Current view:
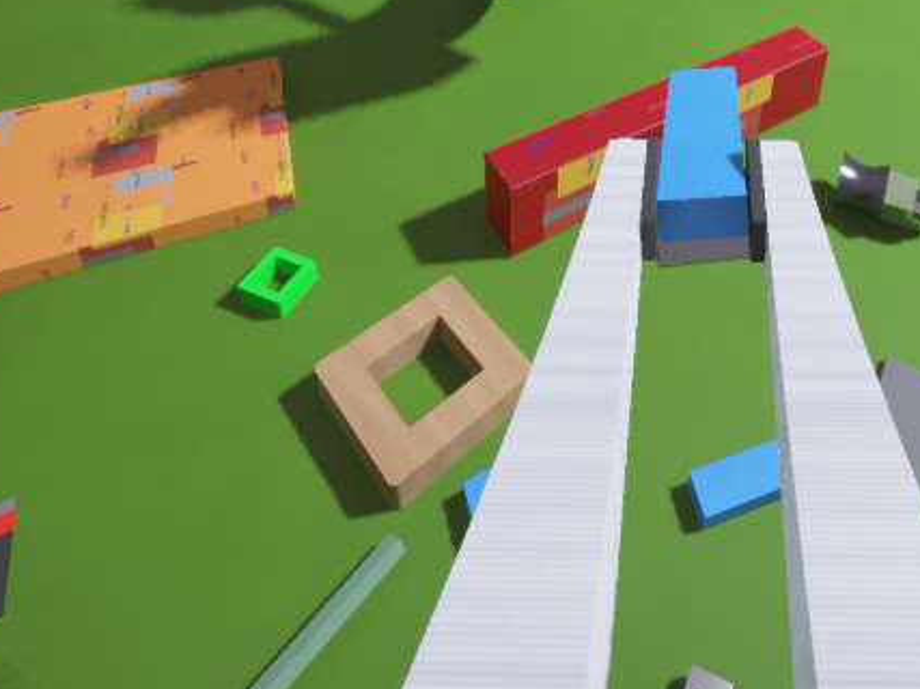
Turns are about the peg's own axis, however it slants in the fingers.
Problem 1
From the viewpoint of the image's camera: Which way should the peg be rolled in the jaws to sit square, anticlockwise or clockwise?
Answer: Clockwise
